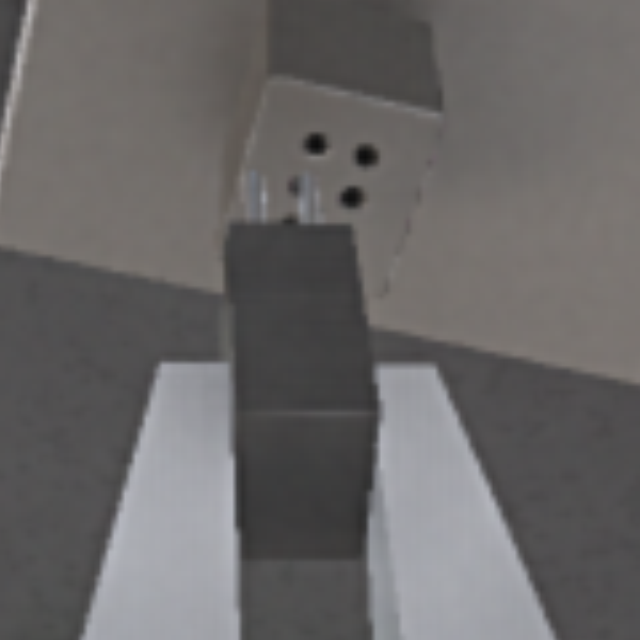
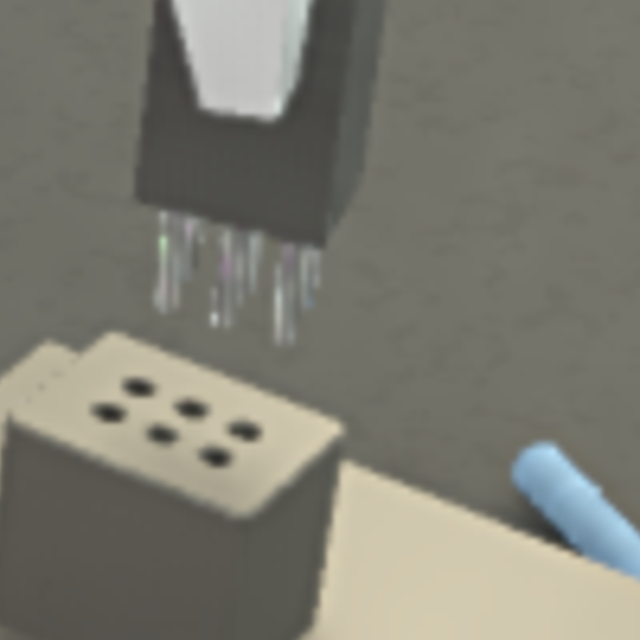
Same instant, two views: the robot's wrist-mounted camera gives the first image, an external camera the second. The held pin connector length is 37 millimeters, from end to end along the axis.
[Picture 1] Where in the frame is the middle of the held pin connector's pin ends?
(277, 225)
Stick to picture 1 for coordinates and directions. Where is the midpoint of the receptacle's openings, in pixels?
(328, 193)
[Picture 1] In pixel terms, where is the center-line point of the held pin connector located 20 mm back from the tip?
(290, 355)
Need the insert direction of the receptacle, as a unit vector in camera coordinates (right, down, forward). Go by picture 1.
[0.06, -0.60, 0.80]
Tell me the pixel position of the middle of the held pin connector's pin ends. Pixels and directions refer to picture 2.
(233, 305)
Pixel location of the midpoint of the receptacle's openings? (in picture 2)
(177, 421)
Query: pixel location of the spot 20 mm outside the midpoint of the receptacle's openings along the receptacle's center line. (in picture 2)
(207, 213)
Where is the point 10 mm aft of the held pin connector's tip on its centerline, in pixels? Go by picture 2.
(245, 205)
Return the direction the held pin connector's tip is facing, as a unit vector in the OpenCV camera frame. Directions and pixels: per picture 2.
[-0.09, 0.82, 0.56]
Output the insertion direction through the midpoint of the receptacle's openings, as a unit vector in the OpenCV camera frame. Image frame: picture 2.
[-0.11, 0.85, 0.51]
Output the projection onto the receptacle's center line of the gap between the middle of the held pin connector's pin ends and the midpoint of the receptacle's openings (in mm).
9.1 mm
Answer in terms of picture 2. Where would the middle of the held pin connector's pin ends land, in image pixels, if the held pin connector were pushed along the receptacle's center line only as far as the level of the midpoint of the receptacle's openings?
(219, 398)
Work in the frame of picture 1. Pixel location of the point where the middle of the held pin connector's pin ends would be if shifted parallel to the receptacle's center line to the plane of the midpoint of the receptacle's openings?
(278, 174)
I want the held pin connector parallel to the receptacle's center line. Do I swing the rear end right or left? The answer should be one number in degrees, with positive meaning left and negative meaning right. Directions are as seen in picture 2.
-1
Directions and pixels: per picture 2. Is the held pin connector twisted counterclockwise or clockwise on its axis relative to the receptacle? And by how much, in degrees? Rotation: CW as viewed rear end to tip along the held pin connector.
counterclockwise, 12 degrees
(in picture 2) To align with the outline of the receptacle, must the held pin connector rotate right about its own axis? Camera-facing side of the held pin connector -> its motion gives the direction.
no
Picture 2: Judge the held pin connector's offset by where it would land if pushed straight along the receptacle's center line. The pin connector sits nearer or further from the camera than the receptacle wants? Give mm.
Further, 4.6 mm.
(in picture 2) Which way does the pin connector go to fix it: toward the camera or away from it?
Toward the camera, 4.6 mm.
